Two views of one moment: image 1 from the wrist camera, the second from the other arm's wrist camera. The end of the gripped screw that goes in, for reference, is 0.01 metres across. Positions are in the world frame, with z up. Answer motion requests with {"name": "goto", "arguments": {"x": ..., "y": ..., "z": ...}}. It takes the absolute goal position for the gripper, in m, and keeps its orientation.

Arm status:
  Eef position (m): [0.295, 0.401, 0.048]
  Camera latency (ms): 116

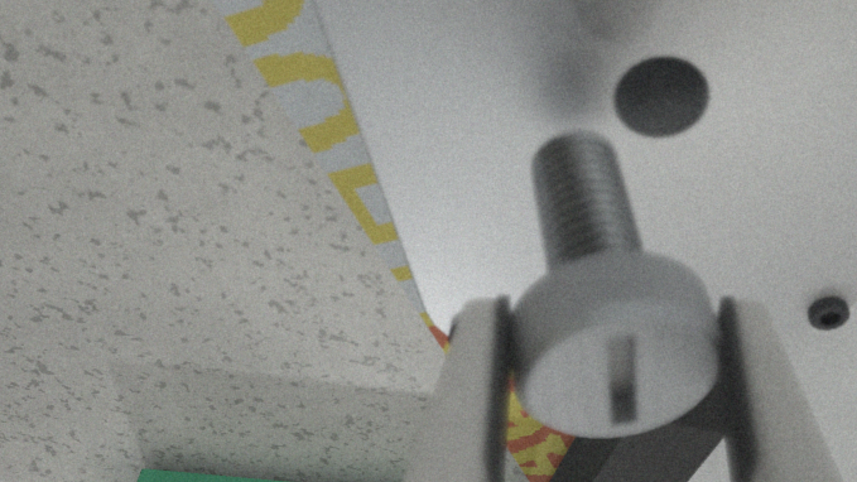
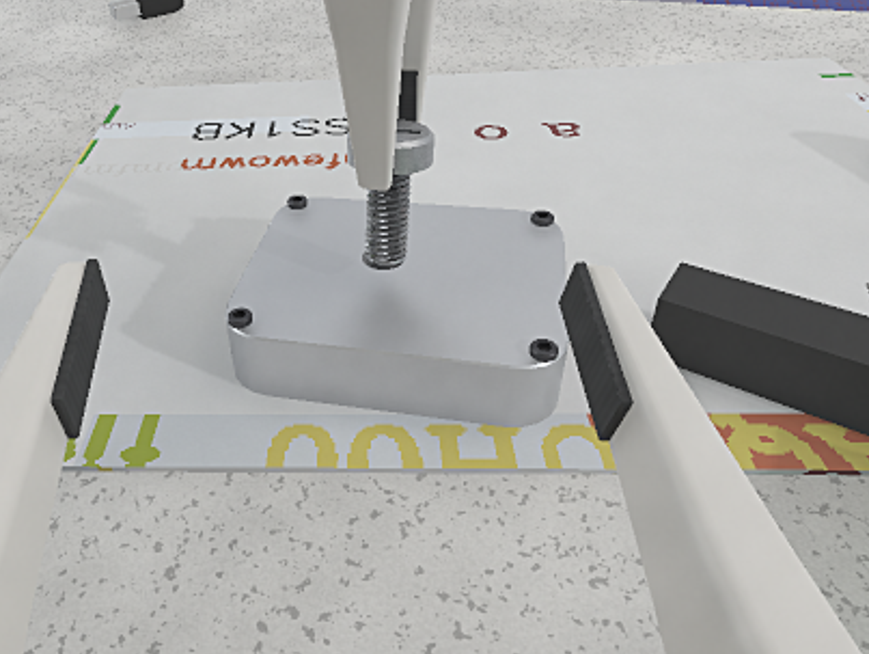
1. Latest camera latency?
116 ms
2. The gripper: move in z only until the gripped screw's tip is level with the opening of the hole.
{"name": "goto", "arguments": {"x": 0.295, "y": 0.401, "z": 0.040}}
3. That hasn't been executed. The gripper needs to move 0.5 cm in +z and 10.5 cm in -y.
{"name": "goto", "arguments": {"x": 0.295, "y": 0.296, "z": 0.053}}
